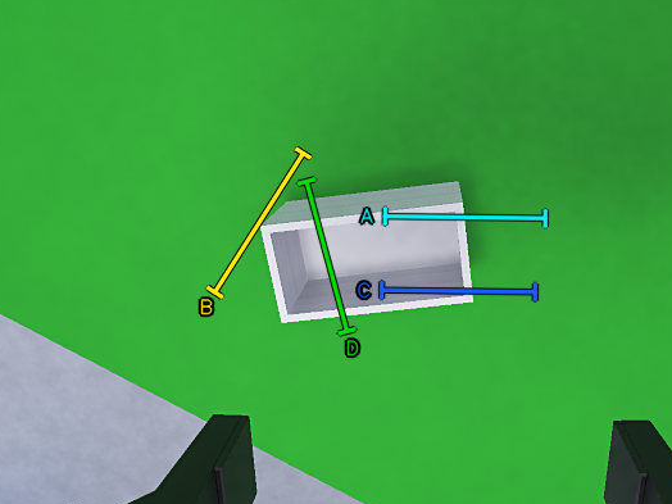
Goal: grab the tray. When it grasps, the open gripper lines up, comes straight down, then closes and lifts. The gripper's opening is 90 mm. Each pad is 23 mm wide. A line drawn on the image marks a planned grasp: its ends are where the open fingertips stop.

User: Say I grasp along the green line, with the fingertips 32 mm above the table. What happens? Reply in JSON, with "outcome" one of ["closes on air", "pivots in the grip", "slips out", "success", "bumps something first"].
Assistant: {"outcome": "success"}
